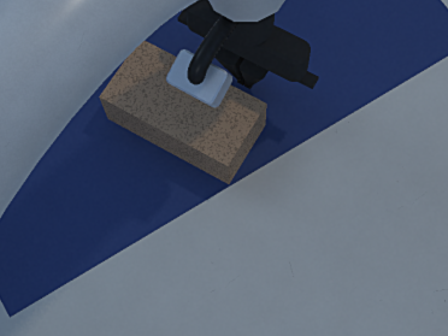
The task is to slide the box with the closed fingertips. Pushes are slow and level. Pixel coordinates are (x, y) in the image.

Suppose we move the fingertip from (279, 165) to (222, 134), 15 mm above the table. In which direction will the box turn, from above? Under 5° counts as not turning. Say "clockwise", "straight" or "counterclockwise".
straight

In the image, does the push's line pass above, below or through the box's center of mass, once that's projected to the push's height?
Through it

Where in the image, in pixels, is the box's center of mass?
(184, 111)

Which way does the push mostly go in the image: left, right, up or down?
left
